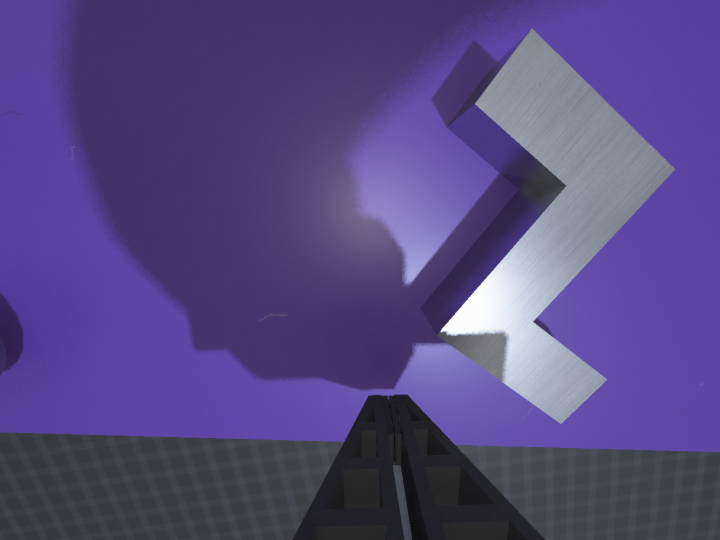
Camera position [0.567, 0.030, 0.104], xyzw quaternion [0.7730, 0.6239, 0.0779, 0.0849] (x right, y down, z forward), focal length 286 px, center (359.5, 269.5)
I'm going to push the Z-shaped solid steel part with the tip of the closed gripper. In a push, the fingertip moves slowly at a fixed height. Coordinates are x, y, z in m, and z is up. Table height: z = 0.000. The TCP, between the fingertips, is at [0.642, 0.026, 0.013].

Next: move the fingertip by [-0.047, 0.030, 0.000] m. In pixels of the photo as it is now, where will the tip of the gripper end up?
[449, 270]

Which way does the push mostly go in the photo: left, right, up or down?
up

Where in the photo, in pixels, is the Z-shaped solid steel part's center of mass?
[525, 250]

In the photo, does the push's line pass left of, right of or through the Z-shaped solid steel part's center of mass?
Left of it

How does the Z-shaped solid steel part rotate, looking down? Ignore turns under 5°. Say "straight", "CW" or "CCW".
CW

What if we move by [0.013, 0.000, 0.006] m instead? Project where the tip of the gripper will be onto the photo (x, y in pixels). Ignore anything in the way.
[396, 450]
